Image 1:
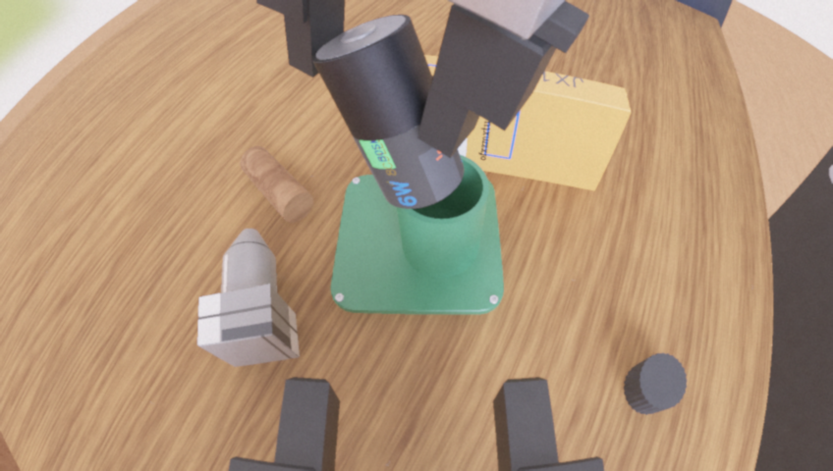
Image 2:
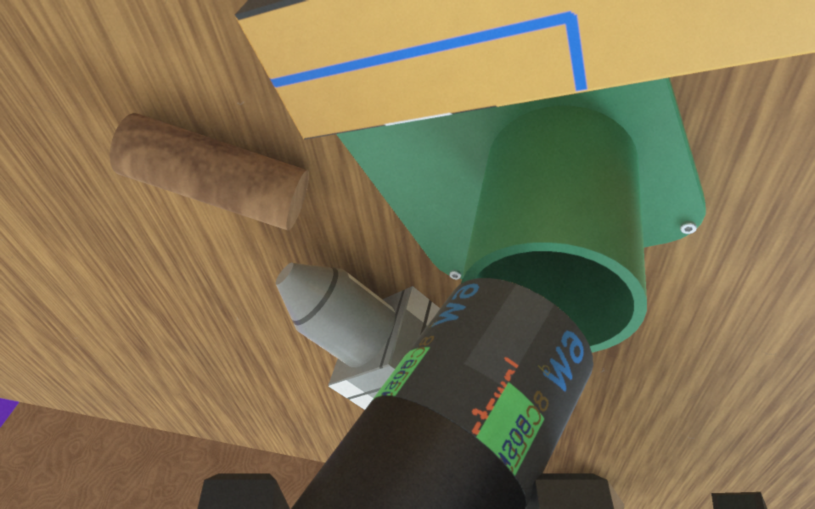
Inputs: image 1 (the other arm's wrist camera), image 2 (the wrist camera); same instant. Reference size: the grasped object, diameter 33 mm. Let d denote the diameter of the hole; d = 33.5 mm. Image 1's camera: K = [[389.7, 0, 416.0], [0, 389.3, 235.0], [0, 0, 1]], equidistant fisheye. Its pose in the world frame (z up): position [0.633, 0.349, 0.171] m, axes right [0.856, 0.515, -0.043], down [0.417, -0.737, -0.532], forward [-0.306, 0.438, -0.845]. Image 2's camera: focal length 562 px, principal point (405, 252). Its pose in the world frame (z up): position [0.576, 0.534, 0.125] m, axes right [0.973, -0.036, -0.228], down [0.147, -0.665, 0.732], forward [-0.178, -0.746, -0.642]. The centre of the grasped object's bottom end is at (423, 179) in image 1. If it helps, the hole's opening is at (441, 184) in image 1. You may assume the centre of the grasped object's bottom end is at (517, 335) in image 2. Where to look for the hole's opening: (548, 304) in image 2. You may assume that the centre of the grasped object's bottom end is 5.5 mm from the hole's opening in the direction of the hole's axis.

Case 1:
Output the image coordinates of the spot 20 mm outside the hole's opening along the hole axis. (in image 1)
(442, 149)

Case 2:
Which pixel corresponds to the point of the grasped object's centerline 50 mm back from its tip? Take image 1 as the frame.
(373, 65)

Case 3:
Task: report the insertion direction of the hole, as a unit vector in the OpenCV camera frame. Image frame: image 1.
[0.04, 0.53, 0.85]

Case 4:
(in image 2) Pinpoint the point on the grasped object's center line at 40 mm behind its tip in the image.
(416, 499)

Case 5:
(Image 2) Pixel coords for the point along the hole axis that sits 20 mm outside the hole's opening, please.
(542, 389)

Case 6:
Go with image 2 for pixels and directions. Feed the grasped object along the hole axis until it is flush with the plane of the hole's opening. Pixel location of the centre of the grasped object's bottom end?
(520, 314)

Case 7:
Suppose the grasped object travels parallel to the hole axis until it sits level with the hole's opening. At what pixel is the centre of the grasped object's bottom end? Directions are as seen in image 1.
(423, 188)

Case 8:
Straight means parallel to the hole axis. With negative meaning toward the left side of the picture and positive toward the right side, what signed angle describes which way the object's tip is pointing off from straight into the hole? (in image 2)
+20°

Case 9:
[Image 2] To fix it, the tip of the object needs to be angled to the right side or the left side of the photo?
It needs to be angled to the left side.

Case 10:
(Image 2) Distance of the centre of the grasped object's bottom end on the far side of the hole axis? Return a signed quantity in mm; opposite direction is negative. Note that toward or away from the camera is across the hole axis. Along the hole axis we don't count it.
5

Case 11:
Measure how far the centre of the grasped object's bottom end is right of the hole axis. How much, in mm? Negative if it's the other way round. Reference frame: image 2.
-6

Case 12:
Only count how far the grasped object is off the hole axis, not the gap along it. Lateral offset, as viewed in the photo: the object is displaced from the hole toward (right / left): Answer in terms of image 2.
Left
